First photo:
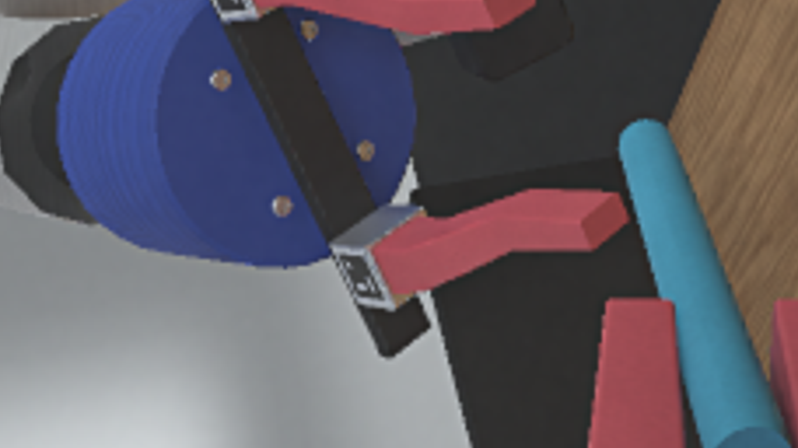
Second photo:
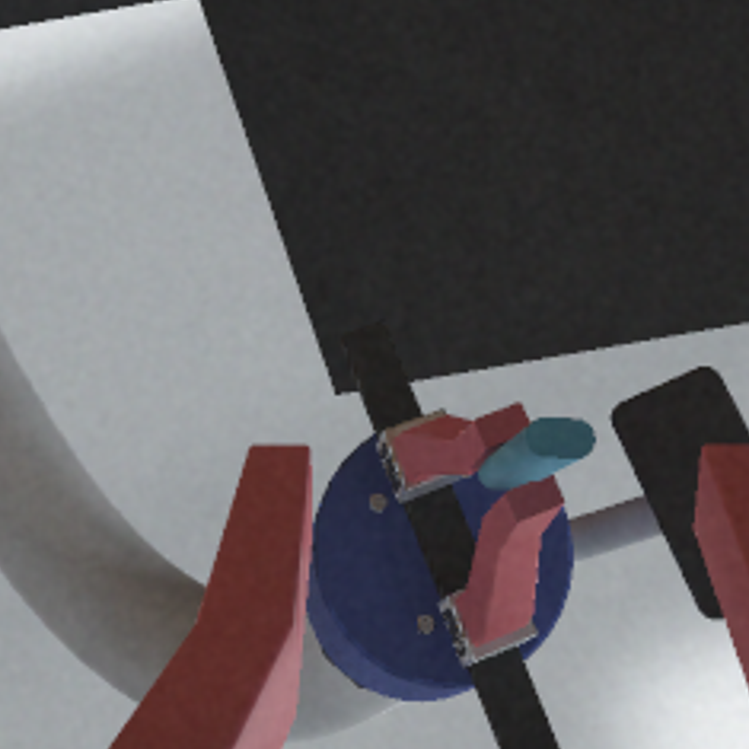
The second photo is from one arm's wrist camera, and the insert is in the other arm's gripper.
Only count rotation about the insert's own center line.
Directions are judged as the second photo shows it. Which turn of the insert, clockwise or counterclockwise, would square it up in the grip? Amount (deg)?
23 degrees counterclockwise
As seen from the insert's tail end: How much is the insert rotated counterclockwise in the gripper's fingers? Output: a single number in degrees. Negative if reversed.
+23
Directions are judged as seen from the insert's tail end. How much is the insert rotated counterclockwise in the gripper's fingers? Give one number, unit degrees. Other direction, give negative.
+23
